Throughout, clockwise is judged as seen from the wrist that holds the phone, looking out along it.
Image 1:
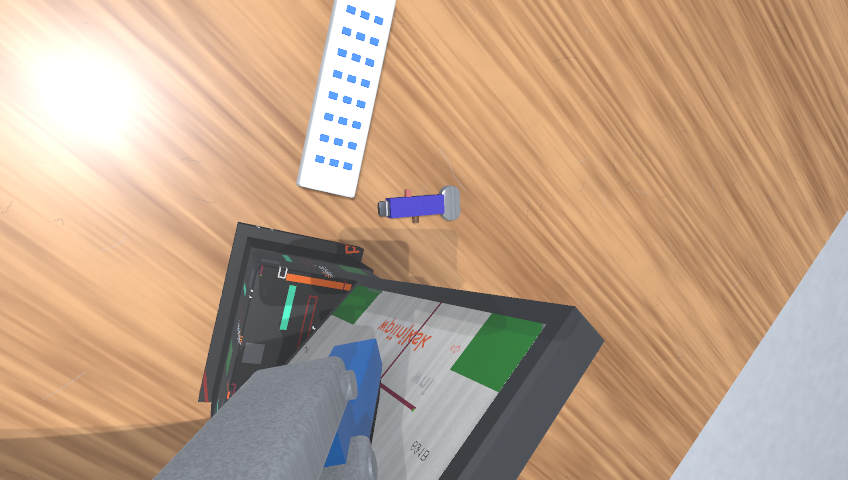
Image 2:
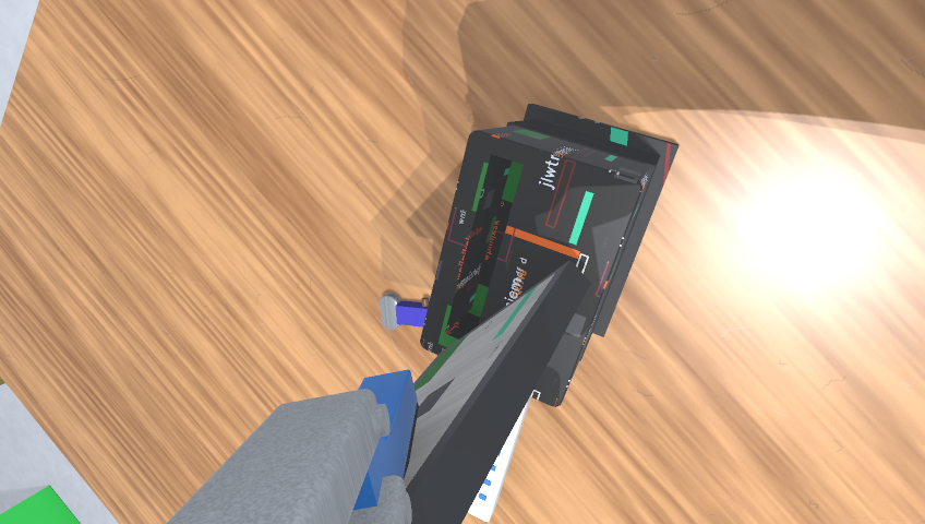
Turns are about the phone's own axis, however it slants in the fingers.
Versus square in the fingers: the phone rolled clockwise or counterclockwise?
counterclockwise

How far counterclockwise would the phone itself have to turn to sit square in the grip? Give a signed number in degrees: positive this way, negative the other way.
-31
